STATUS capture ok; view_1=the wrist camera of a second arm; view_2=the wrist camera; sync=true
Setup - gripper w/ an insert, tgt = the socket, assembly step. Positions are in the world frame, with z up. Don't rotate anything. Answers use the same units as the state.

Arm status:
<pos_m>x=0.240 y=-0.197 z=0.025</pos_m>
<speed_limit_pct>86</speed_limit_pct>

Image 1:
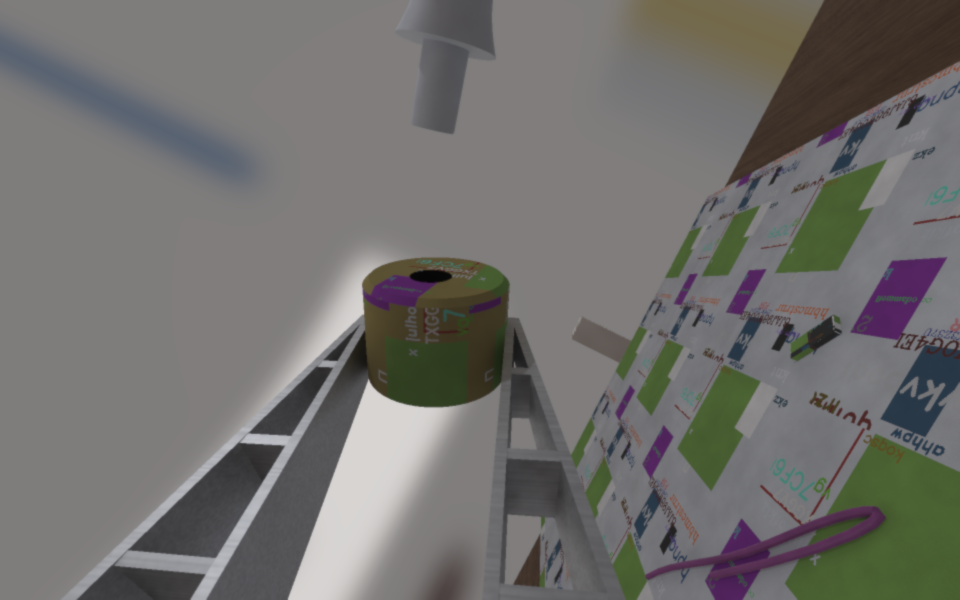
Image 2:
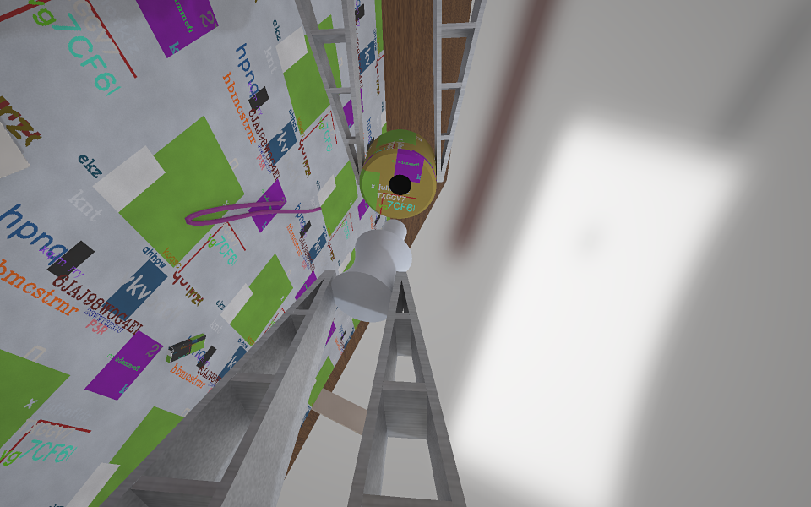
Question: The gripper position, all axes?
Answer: x=0.240 y=-0.197 z=0.025
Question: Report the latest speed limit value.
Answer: 86%
